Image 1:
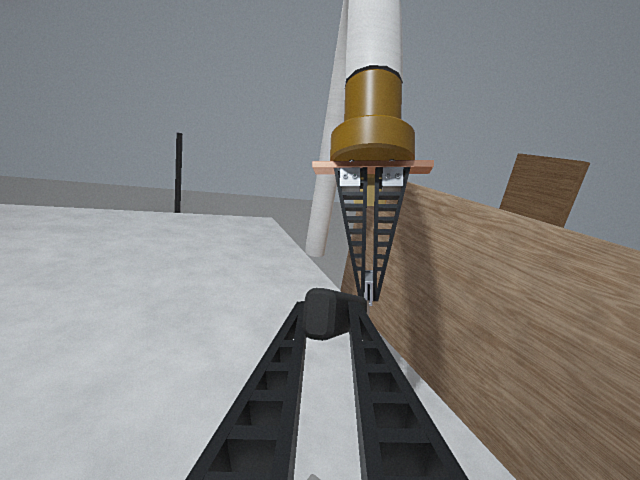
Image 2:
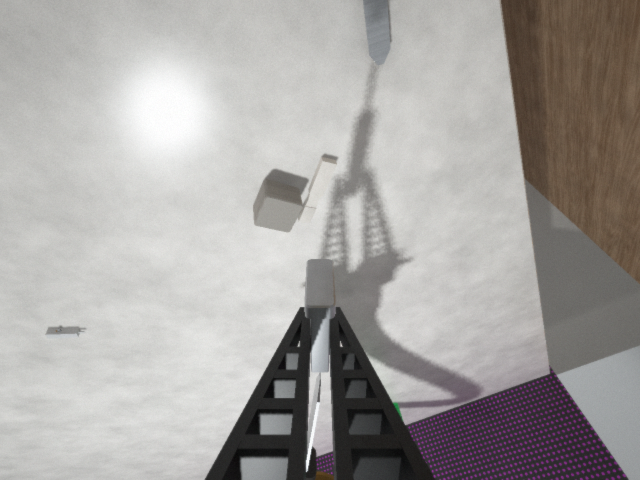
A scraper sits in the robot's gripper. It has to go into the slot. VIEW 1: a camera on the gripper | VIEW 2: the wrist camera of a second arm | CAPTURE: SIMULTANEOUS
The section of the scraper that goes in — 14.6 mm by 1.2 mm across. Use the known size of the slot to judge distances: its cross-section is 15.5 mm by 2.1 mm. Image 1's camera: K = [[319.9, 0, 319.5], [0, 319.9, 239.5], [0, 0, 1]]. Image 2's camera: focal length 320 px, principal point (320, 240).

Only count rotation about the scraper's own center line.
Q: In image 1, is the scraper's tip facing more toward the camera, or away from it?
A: away
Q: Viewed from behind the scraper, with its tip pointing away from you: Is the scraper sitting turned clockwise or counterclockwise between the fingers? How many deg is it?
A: 4° clockwise
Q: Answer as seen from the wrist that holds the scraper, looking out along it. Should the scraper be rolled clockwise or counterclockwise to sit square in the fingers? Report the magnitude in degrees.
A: 4° counterclockwise
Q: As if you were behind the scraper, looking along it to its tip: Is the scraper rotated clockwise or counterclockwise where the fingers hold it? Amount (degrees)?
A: 4° clockwise
